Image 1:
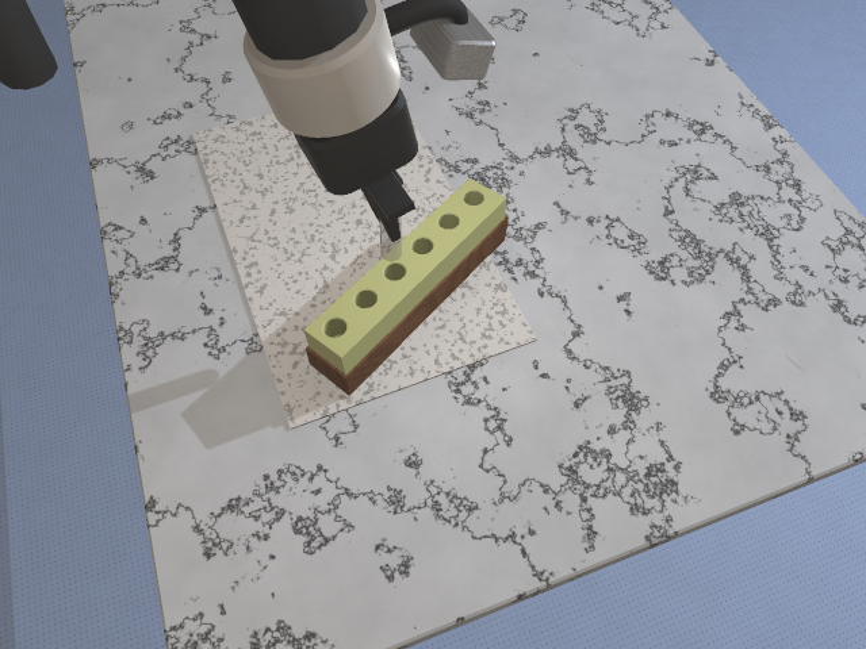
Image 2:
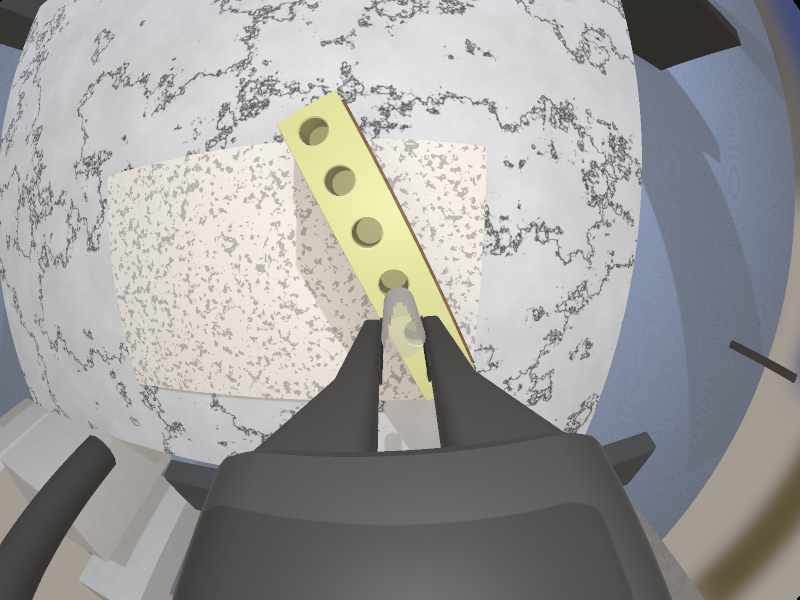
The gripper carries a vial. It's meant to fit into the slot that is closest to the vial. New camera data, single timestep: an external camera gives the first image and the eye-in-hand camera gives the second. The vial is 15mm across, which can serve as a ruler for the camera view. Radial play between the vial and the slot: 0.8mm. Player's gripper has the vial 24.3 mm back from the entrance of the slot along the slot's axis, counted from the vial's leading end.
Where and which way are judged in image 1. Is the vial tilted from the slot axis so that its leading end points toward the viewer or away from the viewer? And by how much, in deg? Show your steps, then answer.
Leading end at (391, 254)
10 mm back along its center line: (391, 245)
If it were straight, that would be at (390, 245)
The difference has a component of 0.0 px away from the viewer
At about 1.05 px/mm, that's 0.0 / 1.05 = 0.0 mm
Its back end leans asin(0.0 / 10) = 0° that way
=> 0°
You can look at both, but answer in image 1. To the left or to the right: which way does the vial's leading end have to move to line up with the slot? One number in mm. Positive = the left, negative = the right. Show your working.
Leading end at (391, 254), slot at (394, 271)
Gap along the axis ≈ 24.3 mm
Pushed straight in, it lands at (393, 274)
Its miss has a component of 1.3 px to the left
Scale that way ≈ 1.31 px/mm
Offset = 1.3 / 1.31 = 1.0 mm
=> -1.0
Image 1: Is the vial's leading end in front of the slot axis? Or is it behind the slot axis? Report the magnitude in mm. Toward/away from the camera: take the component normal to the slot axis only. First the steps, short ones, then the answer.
Image 1: leading end at (391, 254), slot at (394, 271)
Image 2: leading end at (399, 301), slot at (393, 285)
Let g be the gap along the axis, d the offset away from image 1's camera, and s the offset to the right in image 1
s ≈ -1.0 mm
In image 1 it looks 12.8 mm out along the axis: 0.63 g + 0.78 d = 12.8
In image 2 it looks 2.8 mm across the axis (right is positive): -0.96 d + 0.27 s = 2.8
Solving: g = 24.3 mm, d = -3.2 mm
=> in front, 3.2 mm
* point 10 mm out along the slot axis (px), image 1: (393, 263)
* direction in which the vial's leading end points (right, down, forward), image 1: [-0.03, 0.57, 0.82]
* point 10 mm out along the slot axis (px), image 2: (393, 290)
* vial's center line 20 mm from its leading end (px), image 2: (400, 312)
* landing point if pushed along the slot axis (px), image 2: (398, 288)
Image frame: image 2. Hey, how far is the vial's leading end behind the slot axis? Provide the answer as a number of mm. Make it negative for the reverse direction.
1.9
